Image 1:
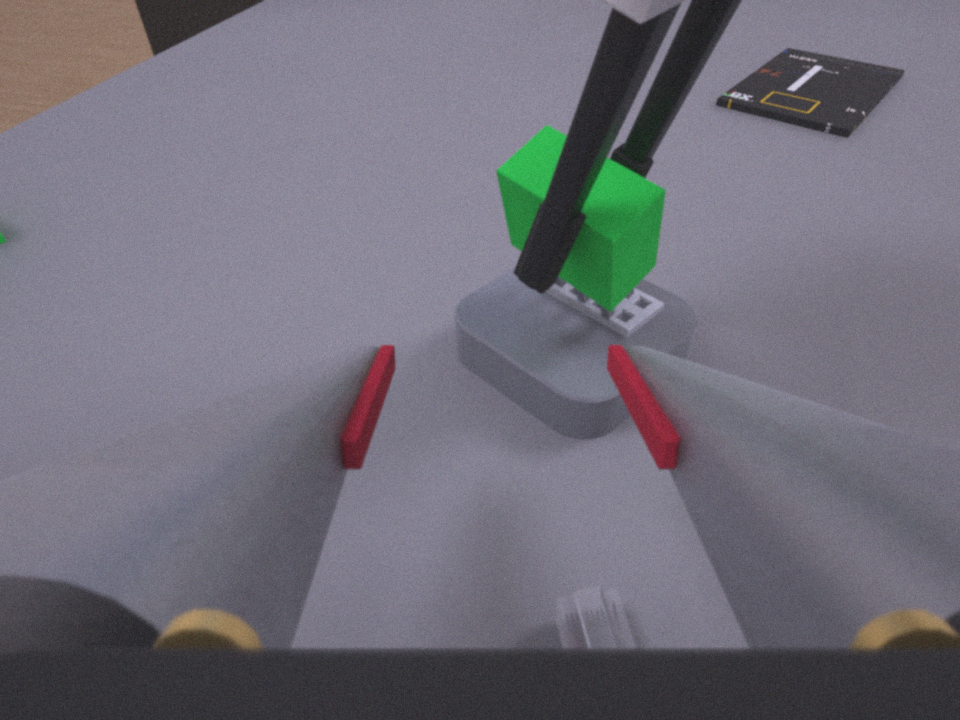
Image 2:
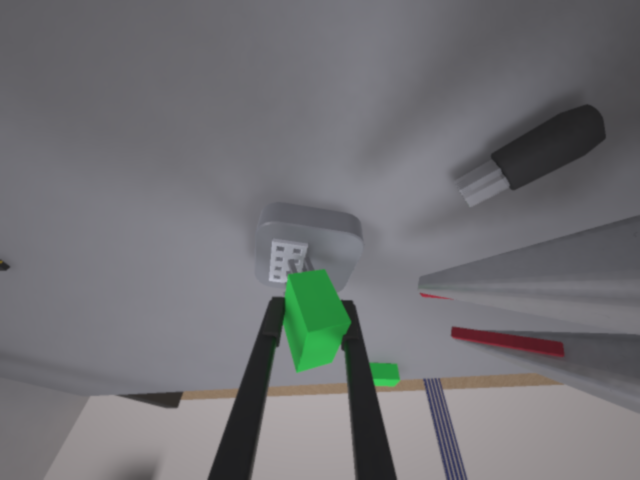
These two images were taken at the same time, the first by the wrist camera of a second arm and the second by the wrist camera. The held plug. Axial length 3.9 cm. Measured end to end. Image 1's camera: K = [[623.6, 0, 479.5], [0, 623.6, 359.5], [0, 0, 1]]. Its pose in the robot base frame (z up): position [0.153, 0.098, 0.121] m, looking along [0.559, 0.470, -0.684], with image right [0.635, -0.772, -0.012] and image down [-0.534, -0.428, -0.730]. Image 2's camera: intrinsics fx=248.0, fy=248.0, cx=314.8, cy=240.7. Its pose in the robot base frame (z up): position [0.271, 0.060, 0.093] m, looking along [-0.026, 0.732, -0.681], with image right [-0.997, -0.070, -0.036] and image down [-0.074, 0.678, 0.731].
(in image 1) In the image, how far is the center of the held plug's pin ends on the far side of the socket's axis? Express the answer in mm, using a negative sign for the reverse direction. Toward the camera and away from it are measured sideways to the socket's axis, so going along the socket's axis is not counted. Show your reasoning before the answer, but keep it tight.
Image 1: leading end at (582, 280), socket at (597, 289)
Image 2: leading end at (295, 276), socket at (286, 265)
Let g be the gap along the axis, d the offset away from image 1's camera, and s the offset to the right in image 1
s ≈ -4.5 mm
In image 1 it looks 1.9 mm out along the axis: 0.81 g + 0.59 d + 0.01 s = 1.9
In image 2 it looks 5.0 mm across the axis (right is positive): -0.84 d - 0.55 s = 5.0
Solving: g = 4.6 mm, d = -3.0 mm
So: -3.0
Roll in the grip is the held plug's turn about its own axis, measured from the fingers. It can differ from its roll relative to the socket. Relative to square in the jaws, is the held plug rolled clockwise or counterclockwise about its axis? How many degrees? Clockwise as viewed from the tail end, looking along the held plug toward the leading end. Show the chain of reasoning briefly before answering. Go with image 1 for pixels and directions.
Across its leading end, its midline runs from (545, 256) to (621, 306)
Square in the fingers, that would run from (541, 260) to (625, 301)
So it's rolled about 8° clockwise
So: 8° clockwise
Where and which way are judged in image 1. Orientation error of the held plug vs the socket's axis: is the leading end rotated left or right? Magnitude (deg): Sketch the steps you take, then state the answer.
Leading end at (582, 280)
10 mm back along its center line: (581, 258)
If it were straight, that would be at (585, 249)
The difference has a component of 3.4 px left
At about 3.92 px/mm, that's 3.4 / 3.92 = 0.9 mm
Its tail end leans asin(0.9 / 10) = 5° that way, so its leading end points right
So: 5° right
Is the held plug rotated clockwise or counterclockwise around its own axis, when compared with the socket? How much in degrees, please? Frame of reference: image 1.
1° clockwise
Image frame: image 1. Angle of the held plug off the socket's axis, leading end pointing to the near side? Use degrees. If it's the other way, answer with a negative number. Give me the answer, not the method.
-21
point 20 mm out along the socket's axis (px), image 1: (606, 226)
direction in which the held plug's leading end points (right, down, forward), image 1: [0.17, 0.45, 0.88]
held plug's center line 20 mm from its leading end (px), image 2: (307, 309)
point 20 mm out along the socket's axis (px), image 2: (281, 300)
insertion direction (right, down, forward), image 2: [0.04, -0.73, 0.68]
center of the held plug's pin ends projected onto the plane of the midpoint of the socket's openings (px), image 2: (296, 269)
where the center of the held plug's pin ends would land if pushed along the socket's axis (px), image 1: (580, 294)
